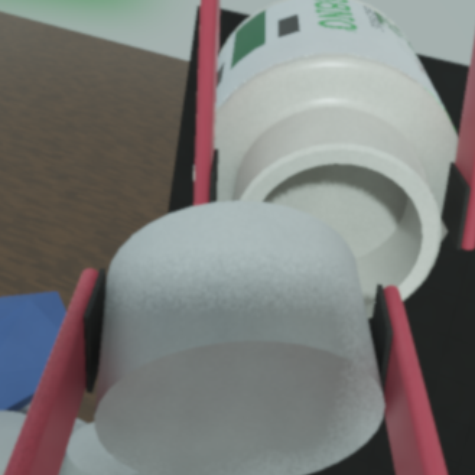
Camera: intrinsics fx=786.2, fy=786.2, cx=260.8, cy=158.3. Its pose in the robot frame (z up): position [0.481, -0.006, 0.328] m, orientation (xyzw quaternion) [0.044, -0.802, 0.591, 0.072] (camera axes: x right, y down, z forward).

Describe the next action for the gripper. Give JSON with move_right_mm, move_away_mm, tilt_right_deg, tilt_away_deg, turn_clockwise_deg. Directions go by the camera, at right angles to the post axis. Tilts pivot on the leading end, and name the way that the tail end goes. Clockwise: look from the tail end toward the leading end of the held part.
{"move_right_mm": 20.4, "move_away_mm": -2.5, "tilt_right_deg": -4, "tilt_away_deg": -18, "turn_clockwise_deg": 0}

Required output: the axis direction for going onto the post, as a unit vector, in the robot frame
[0.00, -0.99, 0.15]

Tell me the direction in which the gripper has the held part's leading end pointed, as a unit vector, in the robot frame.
[0.13, -0.90, 0.42]

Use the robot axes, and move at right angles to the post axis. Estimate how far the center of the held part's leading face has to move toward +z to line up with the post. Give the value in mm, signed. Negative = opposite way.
6.5

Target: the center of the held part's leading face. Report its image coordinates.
(233, 285)

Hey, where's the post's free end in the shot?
(335, 240)

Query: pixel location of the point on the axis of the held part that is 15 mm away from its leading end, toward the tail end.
(237, 353)

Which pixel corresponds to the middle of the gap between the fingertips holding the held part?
(239, 312)

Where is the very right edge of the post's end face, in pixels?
(437, 238)

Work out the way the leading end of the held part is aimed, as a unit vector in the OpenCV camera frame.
[-0.07, -0.69, 0.72]

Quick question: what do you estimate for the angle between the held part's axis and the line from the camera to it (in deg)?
53

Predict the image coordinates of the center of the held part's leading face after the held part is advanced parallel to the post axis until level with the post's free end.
(235, 254)

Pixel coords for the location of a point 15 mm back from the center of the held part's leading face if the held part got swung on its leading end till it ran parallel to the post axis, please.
(229, 335)
